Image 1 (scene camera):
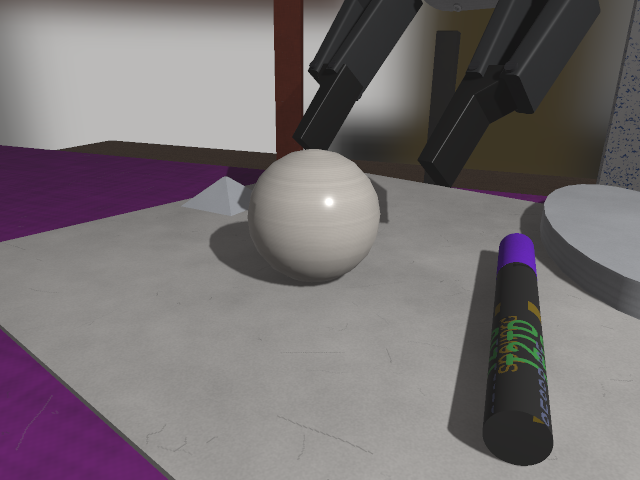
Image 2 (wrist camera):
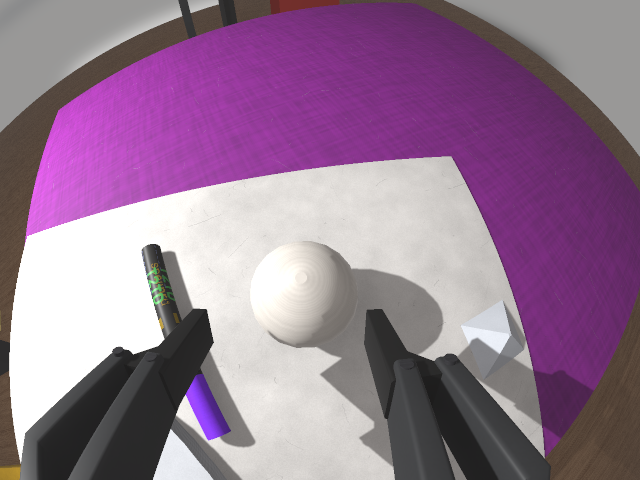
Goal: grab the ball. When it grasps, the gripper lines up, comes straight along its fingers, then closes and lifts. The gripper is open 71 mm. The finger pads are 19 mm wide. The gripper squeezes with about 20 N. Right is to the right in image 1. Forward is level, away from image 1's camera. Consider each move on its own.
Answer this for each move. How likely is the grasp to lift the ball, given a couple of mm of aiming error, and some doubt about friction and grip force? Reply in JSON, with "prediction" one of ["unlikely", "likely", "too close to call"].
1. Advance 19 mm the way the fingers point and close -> {"prediction": "too close to call"}
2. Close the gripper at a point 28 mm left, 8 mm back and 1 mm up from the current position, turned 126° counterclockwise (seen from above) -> {"prediction": "unlikely"}
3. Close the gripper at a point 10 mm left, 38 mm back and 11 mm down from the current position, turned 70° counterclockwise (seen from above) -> {"prediction": "unlikely"}
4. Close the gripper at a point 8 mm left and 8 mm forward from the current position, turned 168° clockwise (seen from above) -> {"prediction": "unlikely"}
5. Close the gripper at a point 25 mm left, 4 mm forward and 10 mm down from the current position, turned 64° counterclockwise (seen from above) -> {"prediction": "unlikely"}
